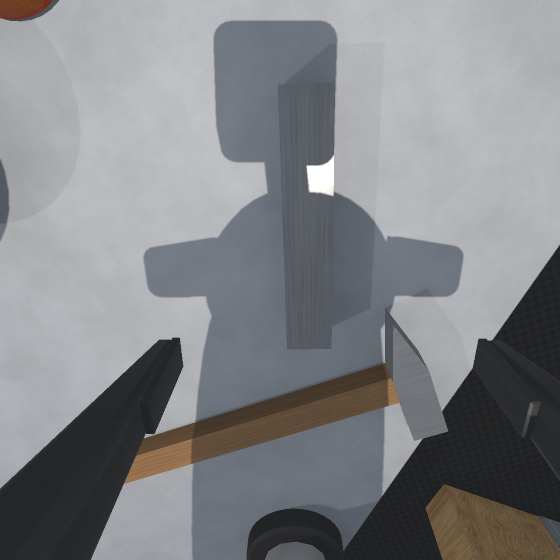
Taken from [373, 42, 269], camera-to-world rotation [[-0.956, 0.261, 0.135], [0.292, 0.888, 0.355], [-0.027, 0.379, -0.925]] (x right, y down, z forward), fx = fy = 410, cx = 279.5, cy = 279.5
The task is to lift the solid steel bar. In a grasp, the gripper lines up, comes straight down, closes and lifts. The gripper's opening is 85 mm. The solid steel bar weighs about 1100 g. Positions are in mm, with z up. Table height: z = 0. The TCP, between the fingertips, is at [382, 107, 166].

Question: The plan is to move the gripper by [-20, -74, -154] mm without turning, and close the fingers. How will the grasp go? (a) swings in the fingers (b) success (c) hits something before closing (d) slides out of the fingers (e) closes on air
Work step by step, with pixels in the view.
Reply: Open fingertips: [232, 90] and [382, 88]
Their height above the table: 12 mm
Way in: clear.
The fingers overlap it by 17 mm from their tips.
Width at the pads: 29 mm
Once gripped, the pads press on it head-on.
Weight: about 1100 g
Center of mass: [307, 226], 80 mm horizontally from the middle of where it's gripped
That's more twist than the pads can resist.
Answer: a
